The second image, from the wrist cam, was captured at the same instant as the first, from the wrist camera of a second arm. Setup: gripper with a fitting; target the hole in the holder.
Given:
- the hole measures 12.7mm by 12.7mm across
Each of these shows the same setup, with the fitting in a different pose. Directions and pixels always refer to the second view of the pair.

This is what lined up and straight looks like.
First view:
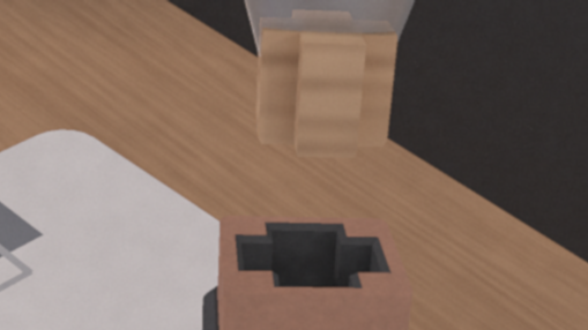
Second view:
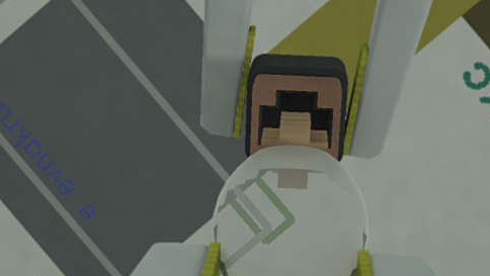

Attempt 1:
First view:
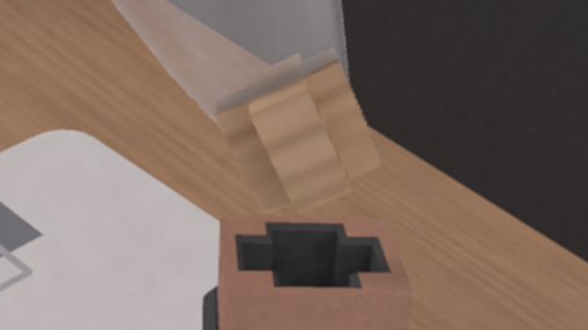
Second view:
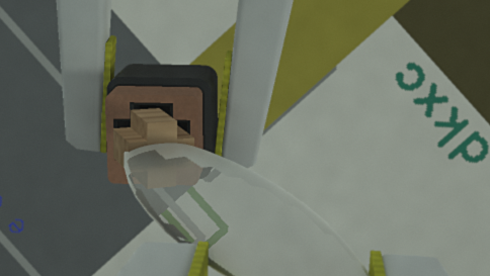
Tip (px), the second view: (143, 139)
